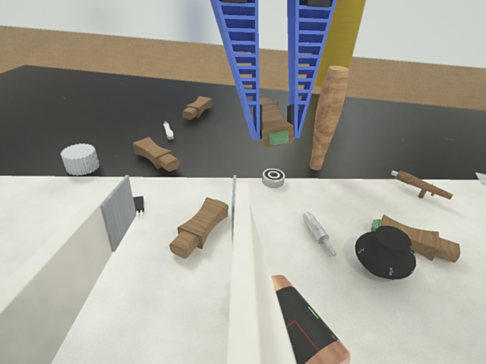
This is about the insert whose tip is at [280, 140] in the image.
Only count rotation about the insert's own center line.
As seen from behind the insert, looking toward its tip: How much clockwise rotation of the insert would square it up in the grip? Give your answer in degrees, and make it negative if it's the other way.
-10.2
